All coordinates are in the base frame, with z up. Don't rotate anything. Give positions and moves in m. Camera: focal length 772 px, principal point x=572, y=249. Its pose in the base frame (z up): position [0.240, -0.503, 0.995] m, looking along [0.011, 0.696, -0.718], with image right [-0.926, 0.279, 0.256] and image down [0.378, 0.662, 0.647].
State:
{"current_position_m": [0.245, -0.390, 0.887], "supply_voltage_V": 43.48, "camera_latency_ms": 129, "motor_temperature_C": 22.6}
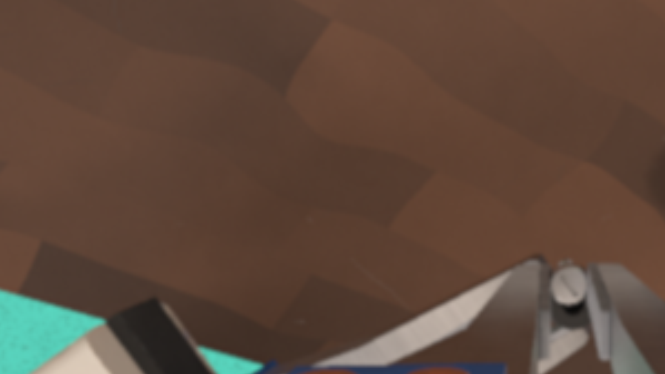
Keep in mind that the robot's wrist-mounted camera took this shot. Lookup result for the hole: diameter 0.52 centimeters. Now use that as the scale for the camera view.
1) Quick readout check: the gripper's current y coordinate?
-0.390
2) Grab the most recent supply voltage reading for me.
43.48 V
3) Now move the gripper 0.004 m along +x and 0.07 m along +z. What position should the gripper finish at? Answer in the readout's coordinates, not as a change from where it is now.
[0.249, -0.390, 0.957]
